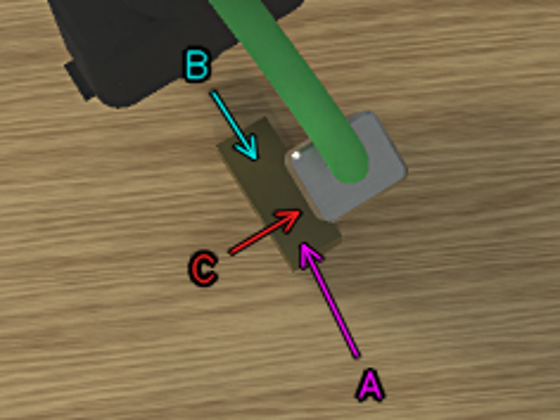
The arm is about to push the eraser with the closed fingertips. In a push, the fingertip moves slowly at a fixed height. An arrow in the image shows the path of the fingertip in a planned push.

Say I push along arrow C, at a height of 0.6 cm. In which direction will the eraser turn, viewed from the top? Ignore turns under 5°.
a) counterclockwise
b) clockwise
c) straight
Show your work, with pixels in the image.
The push goes from (231, 252) to (297, 212).
In the image, it goes mostly right.
The center of mass is at (279, 194).
The push's line passes below the center of mass.
Pushing right, below the center of mass, turns it counterclockwise.
Answer: a
